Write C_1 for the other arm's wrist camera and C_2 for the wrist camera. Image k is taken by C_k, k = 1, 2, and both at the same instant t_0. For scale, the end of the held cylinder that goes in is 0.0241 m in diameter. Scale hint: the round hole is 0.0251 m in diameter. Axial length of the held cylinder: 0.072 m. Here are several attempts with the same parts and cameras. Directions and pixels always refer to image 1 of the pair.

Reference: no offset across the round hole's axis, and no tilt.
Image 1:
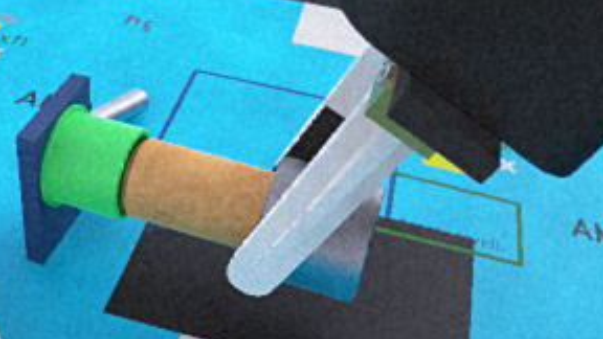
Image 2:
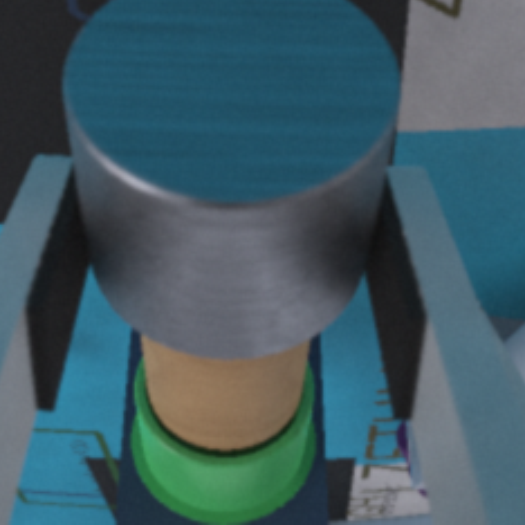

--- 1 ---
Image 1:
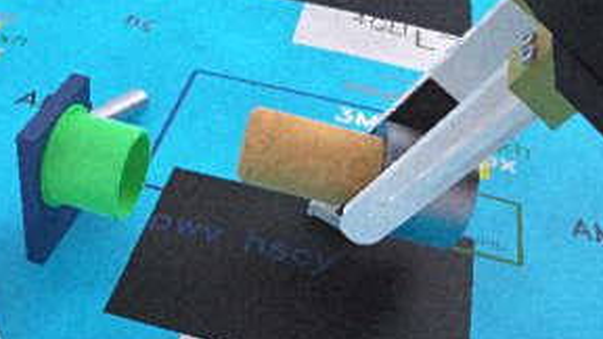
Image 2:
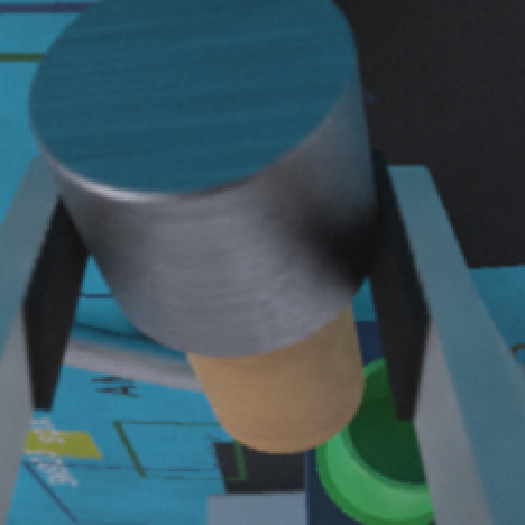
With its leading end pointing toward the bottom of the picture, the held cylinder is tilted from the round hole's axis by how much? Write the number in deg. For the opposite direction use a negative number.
2
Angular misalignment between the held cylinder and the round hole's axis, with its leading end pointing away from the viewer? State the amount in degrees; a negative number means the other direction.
-14
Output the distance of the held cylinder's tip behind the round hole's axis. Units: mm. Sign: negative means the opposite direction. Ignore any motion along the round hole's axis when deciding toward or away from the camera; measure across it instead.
17.1
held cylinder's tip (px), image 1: (243, 142)
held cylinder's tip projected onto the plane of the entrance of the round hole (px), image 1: (165, 121)

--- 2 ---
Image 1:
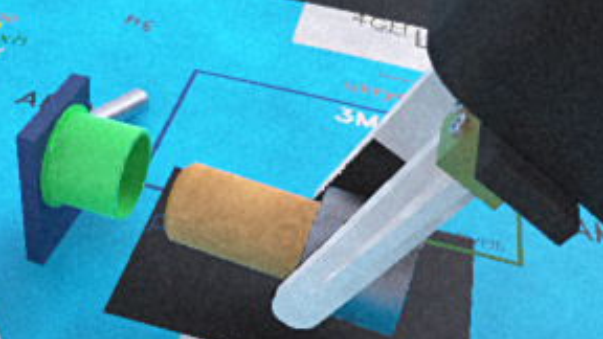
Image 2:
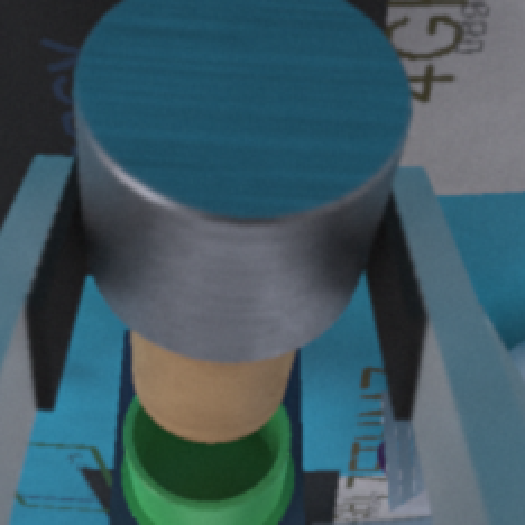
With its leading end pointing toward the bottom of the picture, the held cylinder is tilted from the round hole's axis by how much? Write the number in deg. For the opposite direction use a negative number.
-2
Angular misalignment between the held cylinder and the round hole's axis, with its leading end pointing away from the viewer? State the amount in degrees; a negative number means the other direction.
2
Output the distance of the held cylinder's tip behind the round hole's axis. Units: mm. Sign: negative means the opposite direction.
2.5
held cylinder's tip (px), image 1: (177, 199)
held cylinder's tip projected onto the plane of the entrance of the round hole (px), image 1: (133, 186)
